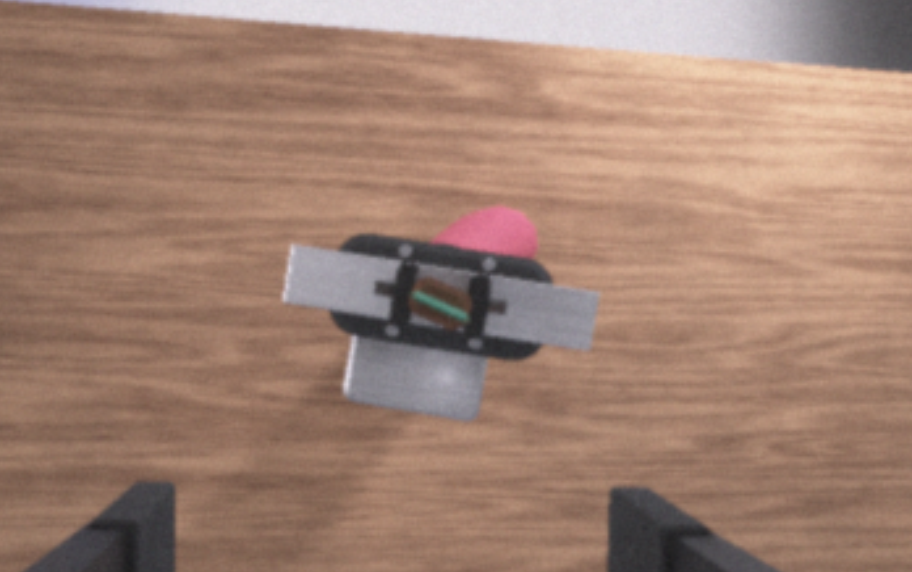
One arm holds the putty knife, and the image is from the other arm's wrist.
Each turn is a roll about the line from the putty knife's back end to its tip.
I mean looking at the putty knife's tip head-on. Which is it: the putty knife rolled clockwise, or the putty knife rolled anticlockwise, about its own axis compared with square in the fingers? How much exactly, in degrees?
15° clockwise
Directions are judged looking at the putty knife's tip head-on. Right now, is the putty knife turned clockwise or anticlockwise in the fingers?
Clockwise
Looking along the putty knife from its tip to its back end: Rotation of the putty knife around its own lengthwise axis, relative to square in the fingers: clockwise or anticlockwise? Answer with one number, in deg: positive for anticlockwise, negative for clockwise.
-15
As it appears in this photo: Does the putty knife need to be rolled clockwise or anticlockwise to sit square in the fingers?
Anticlockwise
